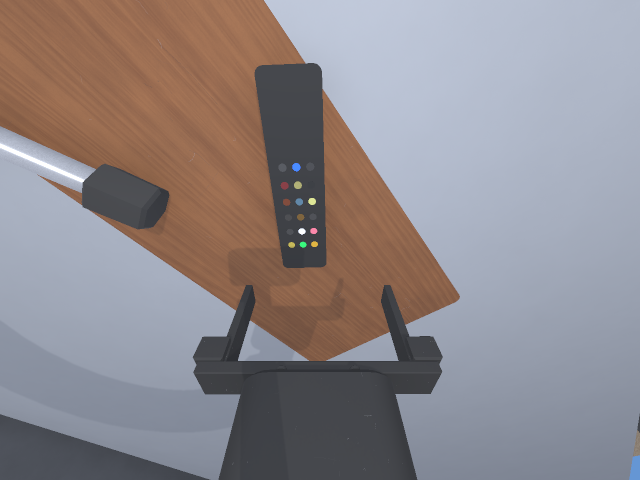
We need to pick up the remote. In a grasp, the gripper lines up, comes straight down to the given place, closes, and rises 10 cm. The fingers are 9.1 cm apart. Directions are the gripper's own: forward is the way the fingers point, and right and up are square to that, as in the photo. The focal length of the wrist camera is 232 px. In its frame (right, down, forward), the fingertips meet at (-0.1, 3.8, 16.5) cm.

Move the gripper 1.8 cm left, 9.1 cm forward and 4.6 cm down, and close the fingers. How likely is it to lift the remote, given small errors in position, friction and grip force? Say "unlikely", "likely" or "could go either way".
could go either way

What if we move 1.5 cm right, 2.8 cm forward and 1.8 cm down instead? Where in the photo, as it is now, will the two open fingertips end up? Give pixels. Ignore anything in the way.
(282, 284) and (389, 284)

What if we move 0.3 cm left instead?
(249, 292) and (377, 293)

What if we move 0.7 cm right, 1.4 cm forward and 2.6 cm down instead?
(271, 303) and (382, 303)

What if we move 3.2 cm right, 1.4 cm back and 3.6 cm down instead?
(299, 342) and (422, 341)

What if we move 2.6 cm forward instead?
(261, 269) and (374, 269)

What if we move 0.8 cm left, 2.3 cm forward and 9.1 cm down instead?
(265, 341) and (356, 341)

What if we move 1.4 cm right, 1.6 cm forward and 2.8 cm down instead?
(281, 303) and (390, 303)

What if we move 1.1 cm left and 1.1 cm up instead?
(236, 281) and (369, 281)
